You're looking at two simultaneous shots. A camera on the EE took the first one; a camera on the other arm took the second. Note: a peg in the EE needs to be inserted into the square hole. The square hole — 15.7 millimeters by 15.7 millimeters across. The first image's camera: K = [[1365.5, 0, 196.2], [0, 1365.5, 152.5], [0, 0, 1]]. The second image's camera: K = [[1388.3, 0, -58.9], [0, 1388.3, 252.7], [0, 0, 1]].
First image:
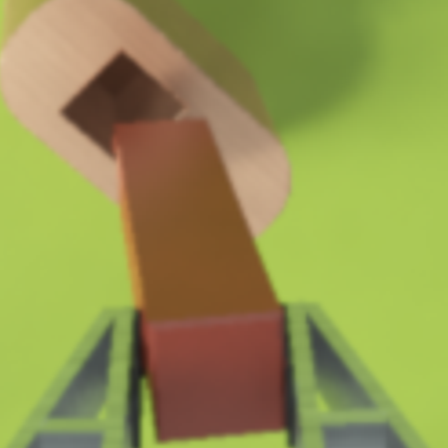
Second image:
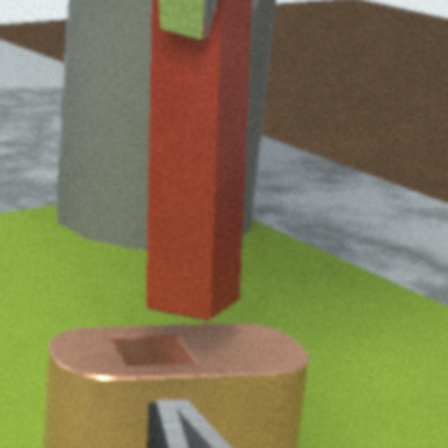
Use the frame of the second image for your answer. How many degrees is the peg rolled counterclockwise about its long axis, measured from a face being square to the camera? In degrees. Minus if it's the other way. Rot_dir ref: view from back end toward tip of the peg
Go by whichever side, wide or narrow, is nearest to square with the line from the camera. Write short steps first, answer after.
Across its tip, its midline runs from (164, 300) to (222, 311)
Square to the camera, that would run from (160, 304) to (225, 307)
So it's rolled about 25° clockwise
So: -25
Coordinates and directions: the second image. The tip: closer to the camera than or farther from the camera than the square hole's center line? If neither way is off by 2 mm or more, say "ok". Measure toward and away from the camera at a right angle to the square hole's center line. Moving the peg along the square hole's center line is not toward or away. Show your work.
The second image: tip at (193, 306), square hole at (152, 349)
The first image: tip at (162, 163), square hole at (123, 110)
Let g be the gap along the axis, d the offset away from the second image's camera, and s the offset to the right in the second image
s ≈ 8.0 mm
In the second image it looks 10.5 mm out along the axis: 0.92 g + 0.4 d - 0.01 s = 10.5
In the first image it looks 5.0 mm across the axis (right is positive): 0.94 d + 0.33 s = 5.0
Solving: g = 10.4 mm, d = 2.5 mm
So: farther
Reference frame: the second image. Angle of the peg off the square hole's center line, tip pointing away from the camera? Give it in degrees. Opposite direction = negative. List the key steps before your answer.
If it were straight, the peg would be seen about 69° from end-on
It's seen about 70° from end-on
Its back end leans 70 - 69 = 1° farther from the camera, so its tip points closer to the camera
So: -1
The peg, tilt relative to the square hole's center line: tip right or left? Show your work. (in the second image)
Tip at (193, 306)
50 mm back along its center line: (199, 82)
If it were straight, that would be at (213, 84)
The difference has a component of 13.9 px left
At about 4.84 px/mm, that's 13.9 / 4.84 = 2.9 mm
Its back end leans asin(2.9 / 50) = 3° that way, so its tip points right
So: right
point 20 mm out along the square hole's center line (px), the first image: (130, 152)
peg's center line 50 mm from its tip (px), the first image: (193, 281)
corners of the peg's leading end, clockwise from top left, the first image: (117, 126), (202, 120), (206, 199), (123, 206)
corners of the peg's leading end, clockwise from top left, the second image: (149, 309), (178, 291), (235, 302), (208, 321)
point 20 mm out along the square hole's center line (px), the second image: (159, 266)
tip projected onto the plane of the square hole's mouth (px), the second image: (189, 349)
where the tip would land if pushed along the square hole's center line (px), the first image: (157, 141)
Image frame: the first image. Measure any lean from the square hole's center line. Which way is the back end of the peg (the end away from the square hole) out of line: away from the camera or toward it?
Toward it
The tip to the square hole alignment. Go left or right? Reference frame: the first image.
left
